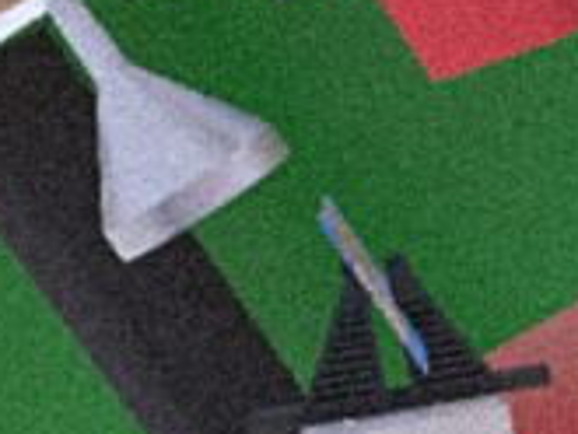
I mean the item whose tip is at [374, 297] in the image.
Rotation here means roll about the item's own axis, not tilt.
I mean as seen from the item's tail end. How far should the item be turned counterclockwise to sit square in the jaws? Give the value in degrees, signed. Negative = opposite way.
24
